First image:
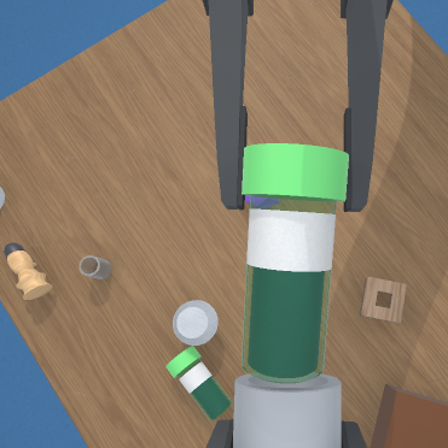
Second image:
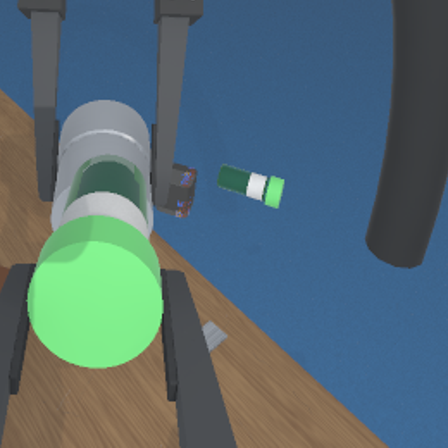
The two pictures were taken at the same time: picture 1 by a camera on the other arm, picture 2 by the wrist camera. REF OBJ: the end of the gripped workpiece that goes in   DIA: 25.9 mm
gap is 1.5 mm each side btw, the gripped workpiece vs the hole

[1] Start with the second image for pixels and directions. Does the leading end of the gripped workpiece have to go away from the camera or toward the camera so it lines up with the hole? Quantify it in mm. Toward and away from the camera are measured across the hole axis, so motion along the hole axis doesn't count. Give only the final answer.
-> away, 19 mm
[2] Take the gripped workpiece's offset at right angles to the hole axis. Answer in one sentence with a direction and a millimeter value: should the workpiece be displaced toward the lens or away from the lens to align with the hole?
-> It should be displaced 19 mm away from the lens.
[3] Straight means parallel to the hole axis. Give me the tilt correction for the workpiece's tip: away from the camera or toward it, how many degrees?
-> Toward the camera, 13°
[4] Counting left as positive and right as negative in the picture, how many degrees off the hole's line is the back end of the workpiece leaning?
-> 3°
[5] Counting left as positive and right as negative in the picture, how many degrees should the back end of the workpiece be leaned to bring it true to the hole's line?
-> -3°
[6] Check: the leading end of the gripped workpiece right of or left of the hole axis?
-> right
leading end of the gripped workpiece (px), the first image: x=282, y=367
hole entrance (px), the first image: x=288, y=379
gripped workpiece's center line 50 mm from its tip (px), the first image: x=292, y=208
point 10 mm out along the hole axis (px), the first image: x=288, y=351
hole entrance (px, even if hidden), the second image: x=102, y=221
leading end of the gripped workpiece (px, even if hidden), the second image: x=108, y=189
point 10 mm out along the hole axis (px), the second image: x=101, y=240
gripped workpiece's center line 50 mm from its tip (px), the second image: x=99, y=267
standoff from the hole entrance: 7 mm
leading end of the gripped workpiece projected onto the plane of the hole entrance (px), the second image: x=109, y=177
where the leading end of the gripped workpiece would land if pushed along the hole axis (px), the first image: x=281, y=391
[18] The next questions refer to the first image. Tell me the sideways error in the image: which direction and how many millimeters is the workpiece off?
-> Left, 2 mm
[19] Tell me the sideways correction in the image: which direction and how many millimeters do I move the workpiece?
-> Right, 2 mm
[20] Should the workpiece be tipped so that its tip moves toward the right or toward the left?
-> Its tip should move toward the right.
